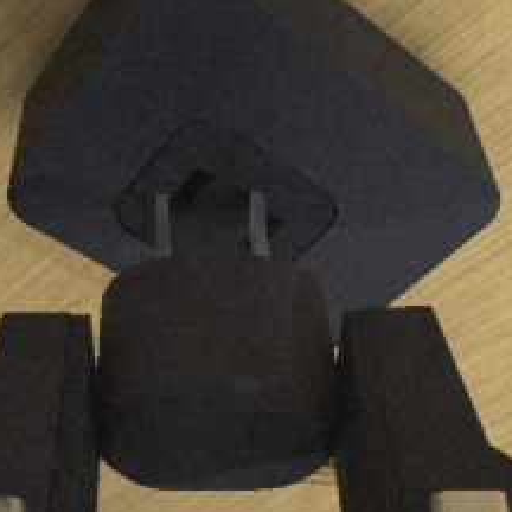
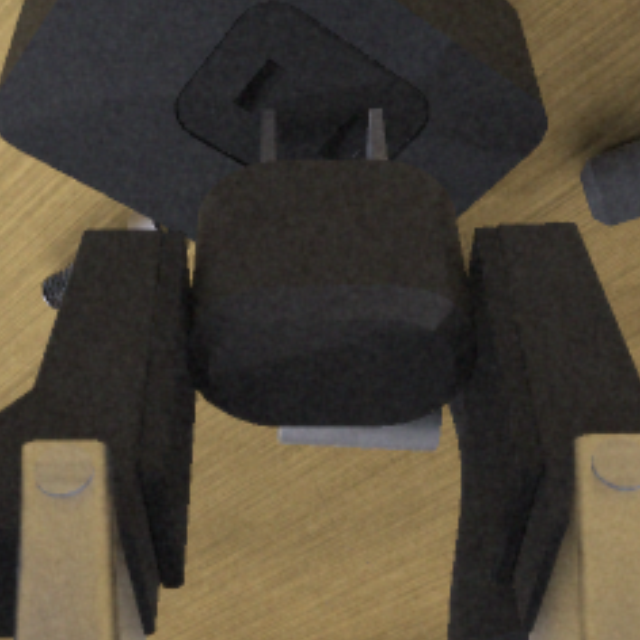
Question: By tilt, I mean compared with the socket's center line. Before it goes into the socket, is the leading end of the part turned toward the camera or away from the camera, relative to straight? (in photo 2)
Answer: away
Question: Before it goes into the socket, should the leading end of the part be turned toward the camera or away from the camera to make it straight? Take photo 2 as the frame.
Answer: toward
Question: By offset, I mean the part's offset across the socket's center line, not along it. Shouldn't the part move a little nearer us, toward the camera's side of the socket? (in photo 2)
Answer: Yes
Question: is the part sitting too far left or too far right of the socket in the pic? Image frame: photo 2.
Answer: too far right
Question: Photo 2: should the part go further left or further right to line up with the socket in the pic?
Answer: further left
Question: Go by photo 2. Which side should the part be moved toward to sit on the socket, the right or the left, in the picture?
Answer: left
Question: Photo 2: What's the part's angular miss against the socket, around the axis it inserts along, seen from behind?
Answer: 37.5 degrees counterclockwise
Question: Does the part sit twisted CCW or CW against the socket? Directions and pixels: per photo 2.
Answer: It sits twisted 37.5° CCW.
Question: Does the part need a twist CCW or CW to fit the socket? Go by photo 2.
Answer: It needs a 37.5° twist CW.
